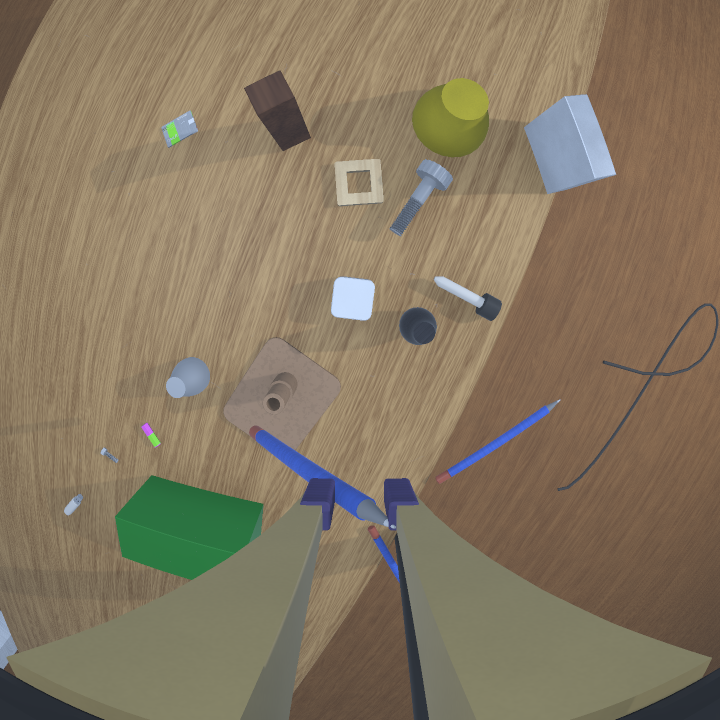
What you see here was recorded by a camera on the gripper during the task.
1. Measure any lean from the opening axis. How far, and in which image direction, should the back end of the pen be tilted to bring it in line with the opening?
31° to the left

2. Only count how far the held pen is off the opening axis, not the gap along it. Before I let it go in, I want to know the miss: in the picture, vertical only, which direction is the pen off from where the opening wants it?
Up

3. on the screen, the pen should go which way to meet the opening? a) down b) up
a

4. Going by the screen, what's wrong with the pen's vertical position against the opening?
It's high

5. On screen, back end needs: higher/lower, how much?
Lower, 9°

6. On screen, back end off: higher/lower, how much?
Higher, 9°
